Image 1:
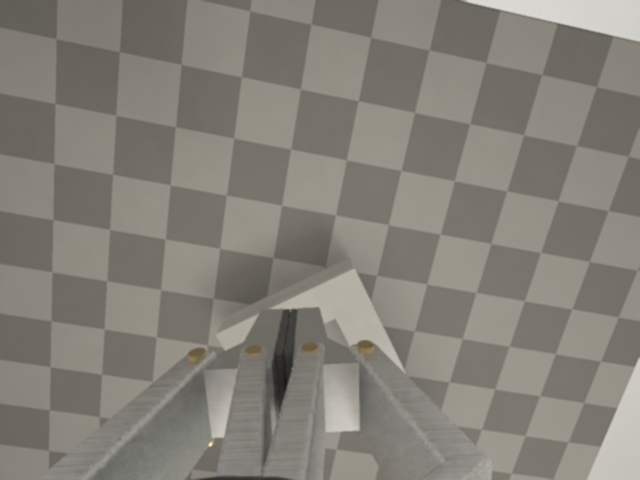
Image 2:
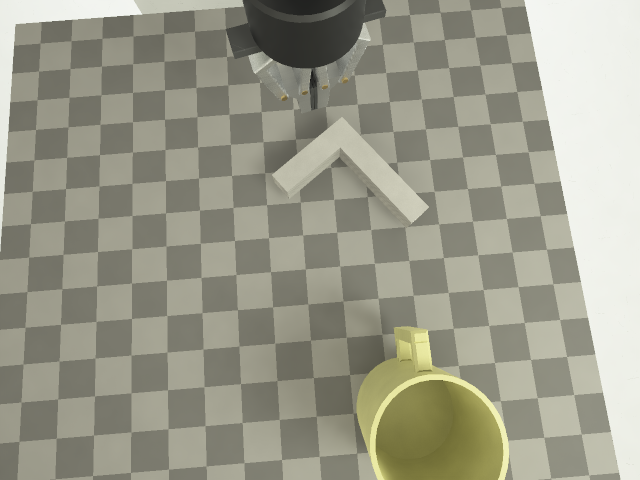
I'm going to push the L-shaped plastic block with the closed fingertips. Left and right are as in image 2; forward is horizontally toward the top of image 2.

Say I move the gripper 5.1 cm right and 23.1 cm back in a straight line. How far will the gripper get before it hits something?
About 21.2 cm
